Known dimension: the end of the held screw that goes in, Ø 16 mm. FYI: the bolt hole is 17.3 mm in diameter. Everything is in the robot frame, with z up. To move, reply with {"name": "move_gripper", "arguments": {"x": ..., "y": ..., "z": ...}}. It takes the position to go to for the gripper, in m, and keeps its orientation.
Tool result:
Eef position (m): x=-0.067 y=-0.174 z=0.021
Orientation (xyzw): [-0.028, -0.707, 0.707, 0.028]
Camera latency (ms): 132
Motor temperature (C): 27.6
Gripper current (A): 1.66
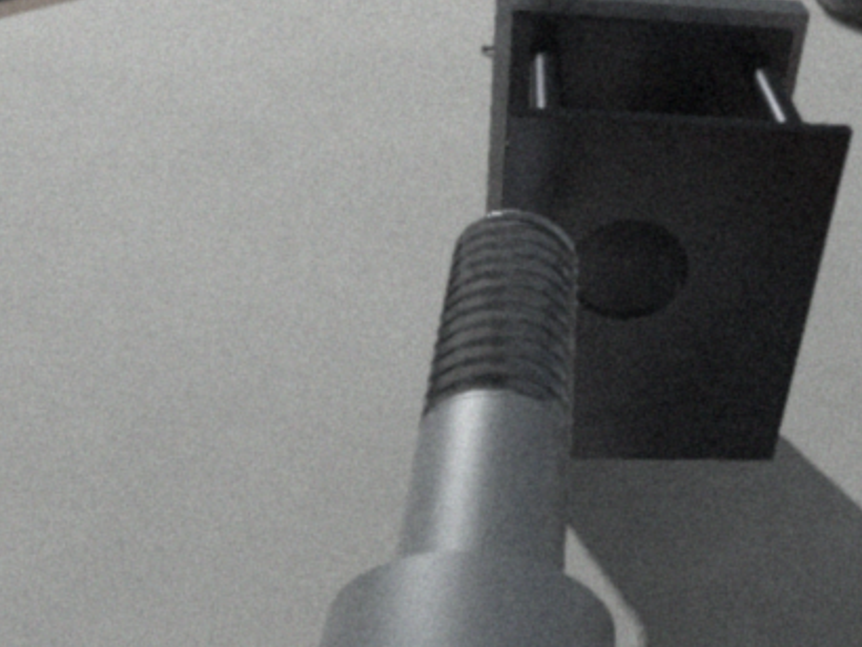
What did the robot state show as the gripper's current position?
x=-0.067 y=-0.174 z=0.021
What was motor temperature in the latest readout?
27.6 C
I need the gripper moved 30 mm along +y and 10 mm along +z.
{"name": "move_gripper", "arguments": {"x": -0.067, "y": -0.144, "z": 0.031}}
